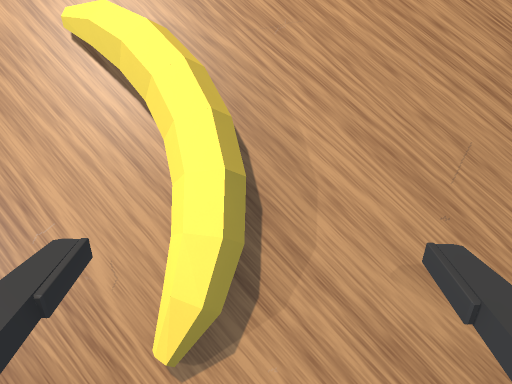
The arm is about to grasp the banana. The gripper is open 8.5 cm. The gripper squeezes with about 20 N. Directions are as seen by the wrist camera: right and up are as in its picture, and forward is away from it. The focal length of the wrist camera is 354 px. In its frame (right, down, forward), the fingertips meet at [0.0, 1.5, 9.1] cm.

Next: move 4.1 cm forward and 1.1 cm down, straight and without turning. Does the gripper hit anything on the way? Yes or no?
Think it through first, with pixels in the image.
Path of the gripper's tip: [257, 249] to [256, 260]
Height above the table: 7.3 cm to 3.1 cm
Nothing is in the way.
Answer: No

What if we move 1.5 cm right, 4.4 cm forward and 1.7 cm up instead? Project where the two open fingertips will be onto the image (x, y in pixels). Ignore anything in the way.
[185, 183] and [408, 186]

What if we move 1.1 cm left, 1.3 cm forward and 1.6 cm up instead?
[73, 184] and [363, 188]

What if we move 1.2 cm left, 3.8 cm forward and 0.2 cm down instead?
[106, 235] and [339, 238]

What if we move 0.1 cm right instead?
[95, 247] and [426, 251]

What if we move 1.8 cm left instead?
[19, 247] and [351, 251]

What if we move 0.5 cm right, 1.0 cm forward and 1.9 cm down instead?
[125, 309] and [424, 314]
